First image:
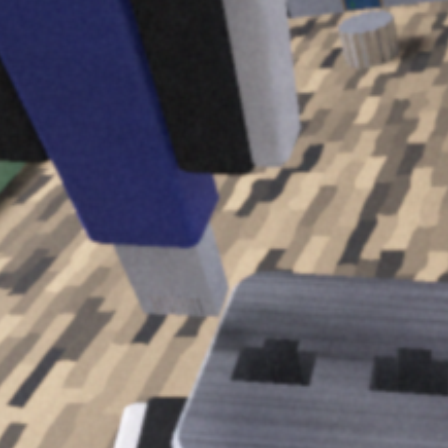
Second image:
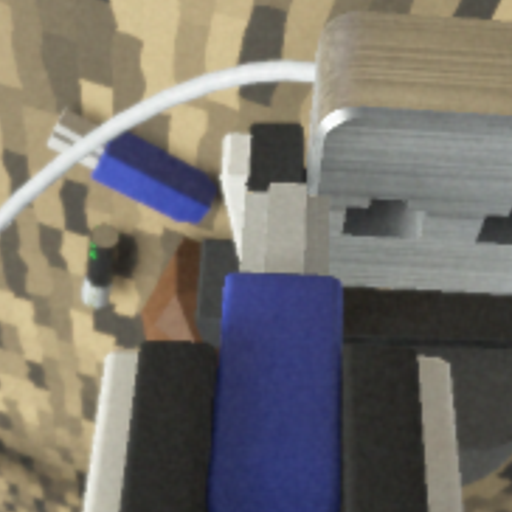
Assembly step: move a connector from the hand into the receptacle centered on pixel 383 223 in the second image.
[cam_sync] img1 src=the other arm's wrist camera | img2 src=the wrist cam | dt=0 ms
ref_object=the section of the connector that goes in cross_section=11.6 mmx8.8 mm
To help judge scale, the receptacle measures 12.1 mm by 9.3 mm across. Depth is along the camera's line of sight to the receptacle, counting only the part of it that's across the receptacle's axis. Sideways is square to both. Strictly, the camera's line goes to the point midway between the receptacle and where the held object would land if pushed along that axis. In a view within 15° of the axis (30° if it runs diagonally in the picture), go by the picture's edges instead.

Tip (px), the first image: [187, 301]
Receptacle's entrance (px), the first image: [274, 365]
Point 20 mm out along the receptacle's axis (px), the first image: [249, 261]
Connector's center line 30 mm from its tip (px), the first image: [118, 113]
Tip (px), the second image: [287, 207]
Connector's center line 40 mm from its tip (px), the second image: [274, 478]
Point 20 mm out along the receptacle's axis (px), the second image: [386, 337]
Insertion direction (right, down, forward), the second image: [0.03, -0.87, 0.50]
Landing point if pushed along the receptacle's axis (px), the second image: [288, 182]
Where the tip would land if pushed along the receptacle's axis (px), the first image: [195, 322]
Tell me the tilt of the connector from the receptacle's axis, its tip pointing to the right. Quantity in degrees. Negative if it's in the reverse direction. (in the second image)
0
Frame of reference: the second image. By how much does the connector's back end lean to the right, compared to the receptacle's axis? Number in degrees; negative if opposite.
0
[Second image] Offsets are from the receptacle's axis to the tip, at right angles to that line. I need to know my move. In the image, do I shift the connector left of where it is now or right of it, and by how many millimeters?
Right of it, 14.1 mm
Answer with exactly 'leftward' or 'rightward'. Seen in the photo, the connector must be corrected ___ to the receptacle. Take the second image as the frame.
rightward
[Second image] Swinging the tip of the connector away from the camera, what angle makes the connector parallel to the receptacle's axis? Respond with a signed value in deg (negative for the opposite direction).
0
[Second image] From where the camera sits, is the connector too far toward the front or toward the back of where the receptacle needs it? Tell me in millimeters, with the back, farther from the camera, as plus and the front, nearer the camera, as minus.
-9.5 mm
